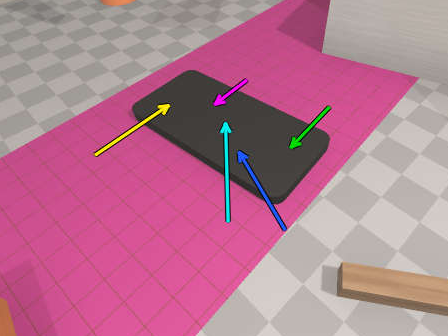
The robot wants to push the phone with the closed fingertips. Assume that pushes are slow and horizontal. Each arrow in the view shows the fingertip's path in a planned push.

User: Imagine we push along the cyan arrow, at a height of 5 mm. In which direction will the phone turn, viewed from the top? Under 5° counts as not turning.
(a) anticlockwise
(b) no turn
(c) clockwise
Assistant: a
